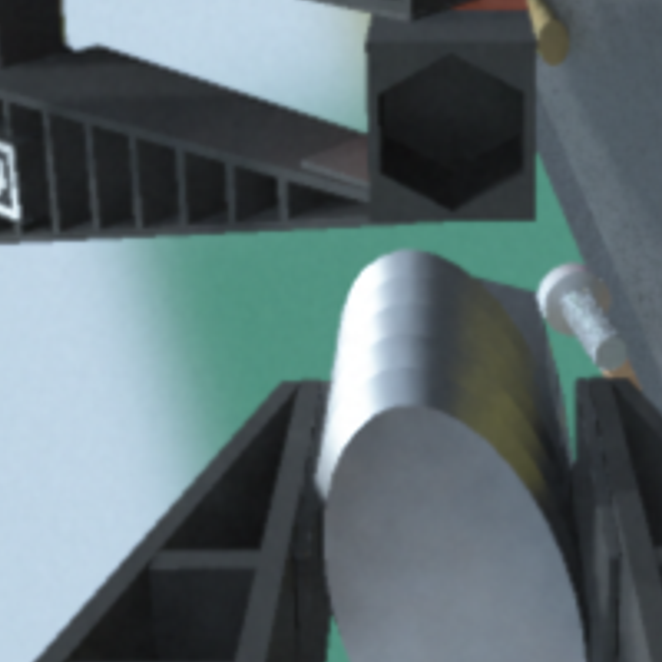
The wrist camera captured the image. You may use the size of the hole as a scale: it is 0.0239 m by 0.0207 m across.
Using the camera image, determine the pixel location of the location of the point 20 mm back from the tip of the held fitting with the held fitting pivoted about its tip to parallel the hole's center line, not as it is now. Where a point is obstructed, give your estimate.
[455, 467]
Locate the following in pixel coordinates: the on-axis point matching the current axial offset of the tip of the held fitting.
[452, 299]
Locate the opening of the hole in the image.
[451, 133]
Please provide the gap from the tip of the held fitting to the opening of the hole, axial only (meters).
0.0513
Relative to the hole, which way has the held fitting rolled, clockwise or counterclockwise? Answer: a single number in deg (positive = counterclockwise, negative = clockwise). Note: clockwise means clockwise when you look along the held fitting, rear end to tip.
14.0
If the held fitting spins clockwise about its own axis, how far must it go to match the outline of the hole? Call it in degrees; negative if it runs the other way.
14.0
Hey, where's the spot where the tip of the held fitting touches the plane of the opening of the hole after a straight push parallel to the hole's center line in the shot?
[453, 178]
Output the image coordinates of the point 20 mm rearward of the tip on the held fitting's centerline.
[456, 470]
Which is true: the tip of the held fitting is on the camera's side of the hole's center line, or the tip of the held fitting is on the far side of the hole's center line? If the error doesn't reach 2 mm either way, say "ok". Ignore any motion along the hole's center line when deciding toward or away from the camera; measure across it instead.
Far side
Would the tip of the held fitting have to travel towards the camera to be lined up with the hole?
Yes
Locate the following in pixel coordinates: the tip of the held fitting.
[455, 358]
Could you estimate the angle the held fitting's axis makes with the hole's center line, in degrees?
1.0
